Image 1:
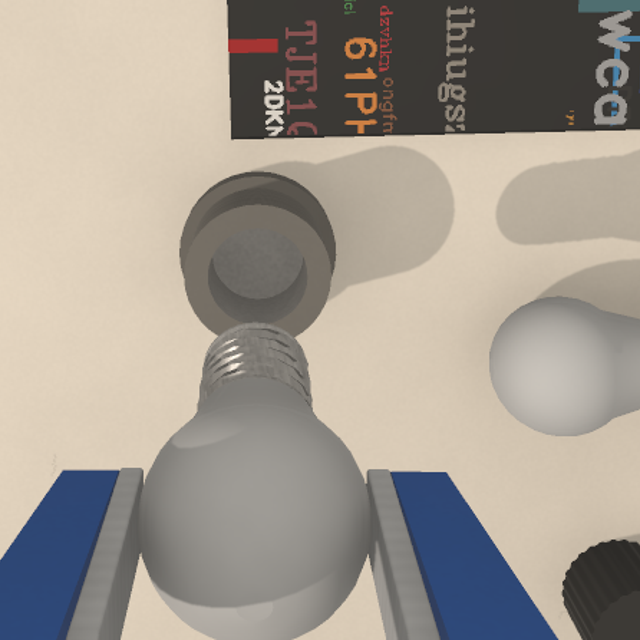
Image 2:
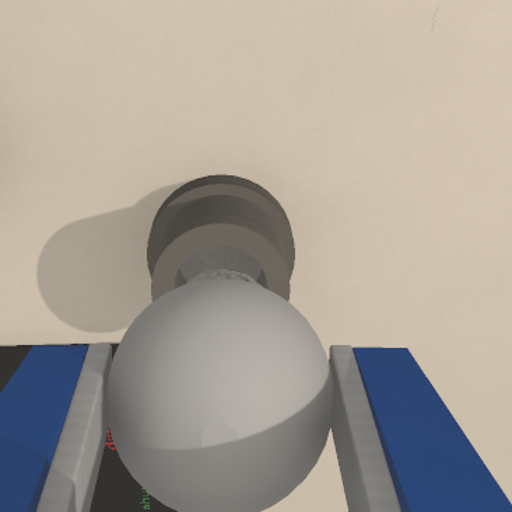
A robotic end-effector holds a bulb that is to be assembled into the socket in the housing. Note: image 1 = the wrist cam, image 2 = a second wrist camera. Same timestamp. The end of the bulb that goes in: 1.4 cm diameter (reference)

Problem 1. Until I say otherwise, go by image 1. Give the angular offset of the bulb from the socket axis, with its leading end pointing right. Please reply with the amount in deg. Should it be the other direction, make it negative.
0

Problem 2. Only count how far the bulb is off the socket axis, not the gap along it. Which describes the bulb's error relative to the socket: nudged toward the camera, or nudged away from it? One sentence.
It's nudged away from the camera.

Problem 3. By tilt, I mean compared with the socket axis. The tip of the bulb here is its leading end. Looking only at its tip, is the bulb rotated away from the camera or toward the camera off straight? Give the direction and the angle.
Toward the camera, 10°

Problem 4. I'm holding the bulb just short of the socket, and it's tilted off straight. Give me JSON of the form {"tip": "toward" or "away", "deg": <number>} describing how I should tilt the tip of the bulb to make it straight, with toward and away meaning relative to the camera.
{"tip": "away", "deg": 10}
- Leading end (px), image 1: (255, 366)
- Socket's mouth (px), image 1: (257, 277)
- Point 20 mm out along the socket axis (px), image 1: (257, 317)
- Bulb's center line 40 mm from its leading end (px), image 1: (254, 603)
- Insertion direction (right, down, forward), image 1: [-0.01, -0.20, 0.98]
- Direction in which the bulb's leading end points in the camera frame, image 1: [-0.01, -0.37, 0.93]
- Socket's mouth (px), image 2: (220, 289)
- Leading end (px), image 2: (221, 317)
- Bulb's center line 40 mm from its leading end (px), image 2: (219, 438)
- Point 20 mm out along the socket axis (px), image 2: (220, 348)
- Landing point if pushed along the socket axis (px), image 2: (222, 255)
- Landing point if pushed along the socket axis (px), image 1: (255, 314)

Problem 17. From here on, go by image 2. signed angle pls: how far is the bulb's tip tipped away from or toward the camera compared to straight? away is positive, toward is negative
+10°

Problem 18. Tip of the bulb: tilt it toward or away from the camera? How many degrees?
Toward, 10°

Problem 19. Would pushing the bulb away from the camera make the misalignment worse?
No
